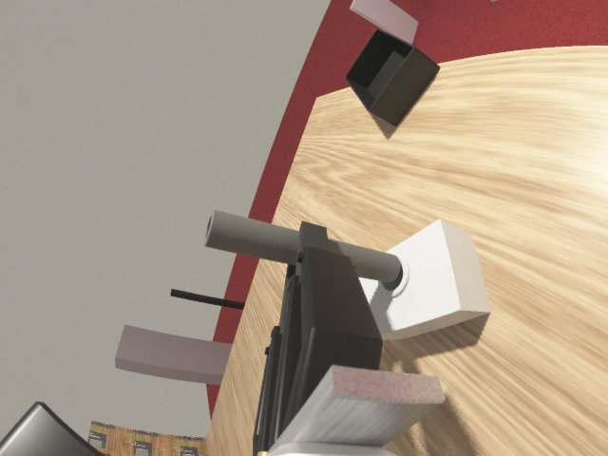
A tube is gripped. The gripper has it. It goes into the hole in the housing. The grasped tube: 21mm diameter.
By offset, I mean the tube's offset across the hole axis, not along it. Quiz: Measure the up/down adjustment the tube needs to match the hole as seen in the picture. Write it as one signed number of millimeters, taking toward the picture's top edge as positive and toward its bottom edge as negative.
-5 mm
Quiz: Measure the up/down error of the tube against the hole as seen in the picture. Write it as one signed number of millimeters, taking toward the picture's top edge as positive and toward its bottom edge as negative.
+5 mm
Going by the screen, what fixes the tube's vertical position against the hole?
Bring it lower
